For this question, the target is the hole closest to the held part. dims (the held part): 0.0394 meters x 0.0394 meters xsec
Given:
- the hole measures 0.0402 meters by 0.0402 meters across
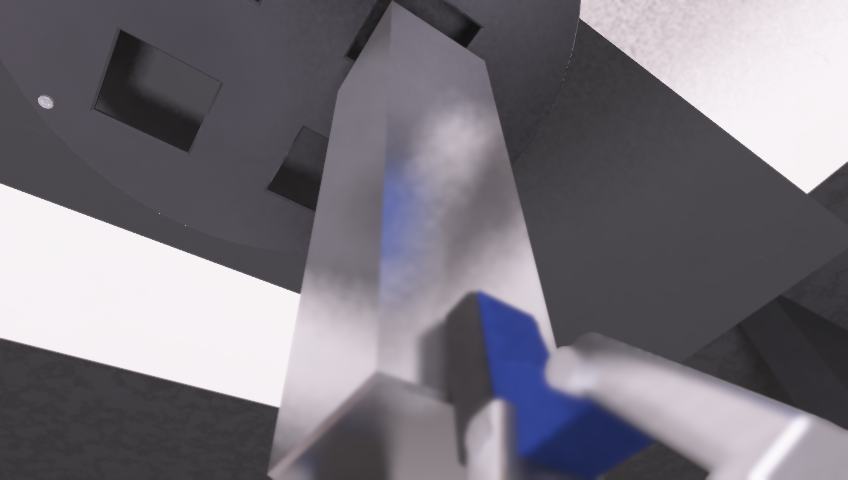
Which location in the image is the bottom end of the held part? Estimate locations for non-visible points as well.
x=410, y=75

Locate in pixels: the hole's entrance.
x=413, y=43

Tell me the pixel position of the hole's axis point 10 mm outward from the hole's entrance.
x=414, y=52

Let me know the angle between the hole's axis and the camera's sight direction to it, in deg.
20

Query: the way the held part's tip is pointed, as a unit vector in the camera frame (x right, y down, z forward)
[-0.03, -0.69, 0.73]

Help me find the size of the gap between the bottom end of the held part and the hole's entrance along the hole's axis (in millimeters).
27.9

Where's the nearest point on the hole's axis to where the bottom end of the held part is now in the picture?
x=417, y=70

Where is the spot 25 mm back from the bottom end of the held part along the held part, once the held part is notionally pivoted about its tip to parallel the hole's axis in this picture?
x=414, y=105

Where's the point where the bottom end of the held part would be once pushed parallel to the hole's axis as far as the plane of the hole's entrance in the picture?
x=406, y=47

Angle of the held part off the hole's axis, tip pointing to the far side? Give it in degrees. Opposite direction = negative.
-3

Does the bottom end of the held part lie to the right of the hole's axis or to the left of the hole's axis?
left

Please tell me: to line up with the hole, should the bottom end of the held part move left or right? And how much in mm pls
3.0 mm right

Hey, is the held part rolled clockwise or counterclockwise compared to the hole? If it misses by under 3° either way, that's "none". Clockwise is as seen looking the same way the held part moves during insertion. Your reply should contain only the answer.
none

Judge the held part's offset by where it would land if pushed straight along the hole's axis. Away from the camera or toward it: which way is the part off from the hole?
away

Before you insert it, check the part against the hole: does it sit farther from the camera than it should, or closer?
Farther

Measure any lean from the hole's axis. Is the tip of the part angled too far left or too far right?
Too far right
